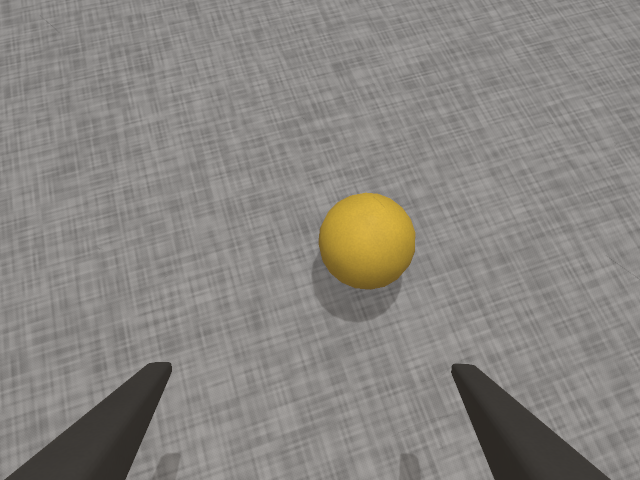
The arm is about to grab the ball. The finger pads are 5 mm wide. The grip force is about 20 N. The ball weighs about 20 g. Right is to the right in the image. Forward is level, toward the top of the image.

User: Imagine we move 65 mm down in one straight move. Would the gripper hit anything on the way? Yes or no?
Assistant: Yes

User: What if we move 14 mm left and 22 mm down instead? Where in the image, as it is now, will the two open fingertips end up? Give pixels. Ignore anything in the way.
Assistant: [148, 377] and [392, 379]

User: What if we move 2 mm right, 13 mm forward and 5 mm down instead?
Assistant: [188, 326] and [448, 328]

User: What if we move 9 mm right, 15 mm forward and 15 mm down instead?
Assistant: [216, 328] and [460, 330]

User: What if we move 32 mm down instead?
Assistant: [196, 381] and [427, 382]

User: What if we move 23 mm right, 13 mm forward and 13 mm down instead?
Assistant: [259, 332] and [506, 333]
